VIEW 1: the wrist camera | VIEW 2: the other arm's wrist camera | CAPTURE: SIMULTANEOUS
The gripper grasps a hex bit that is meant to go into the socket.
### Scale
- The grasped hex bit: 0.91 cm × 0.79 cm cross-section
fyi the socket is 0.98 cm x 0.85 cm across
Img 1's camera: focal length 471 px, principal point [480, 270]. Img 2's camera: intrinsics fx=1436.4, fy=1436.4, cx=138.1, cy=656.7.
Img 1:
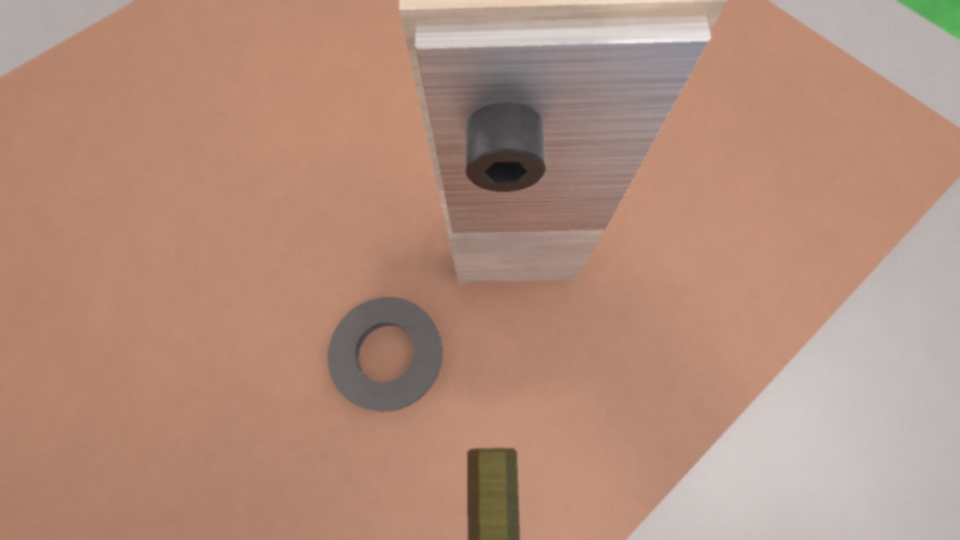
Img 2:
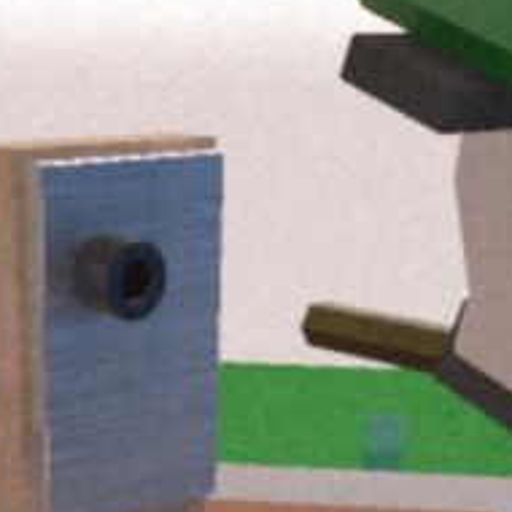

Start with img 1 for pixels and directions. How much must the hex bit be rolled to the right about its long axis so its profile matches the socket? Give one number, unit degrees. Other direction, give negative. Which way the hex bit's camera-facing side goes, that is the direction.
0

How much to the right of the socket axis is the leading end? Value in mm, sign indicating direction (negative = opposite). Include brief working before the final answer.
Leading end at [492, 448], socket at [505, 173]
Gap along the axis ≈ 57.4 mm
Pushed straight in, it lands at [487, 173]
Its miss has a component of 18.6 px to the left
Scale that way ≈ 4.48 px/mm
Offset = 18.6 / 4.48 = 4.2 mm
=> -4.2

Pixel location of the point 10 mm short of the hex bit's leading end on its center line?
[493, 509]

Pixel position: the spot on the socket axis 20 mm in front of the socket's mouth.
[508, 256]

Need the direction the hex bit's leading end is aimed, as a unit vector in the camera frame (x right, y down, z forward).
[-0.01, -0.94, 0.33]

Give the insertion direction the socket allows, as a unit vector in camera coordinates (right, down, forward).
[-0.01, -0.94, 0.34]

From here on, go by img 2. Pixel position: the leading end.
[314, 323]

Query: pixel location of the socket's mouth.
[137, 281]

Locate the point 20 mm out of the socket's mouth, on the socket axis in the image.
[198, 293]

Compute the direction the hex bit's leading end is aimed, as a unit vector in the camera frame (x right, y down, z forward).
[-0.64, -0.32, 0.70]

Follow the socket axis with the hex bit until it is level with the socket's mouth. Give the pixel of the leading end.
[122, 283]

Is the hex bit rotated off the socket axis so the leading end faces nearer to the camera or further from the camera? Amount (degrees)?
0°
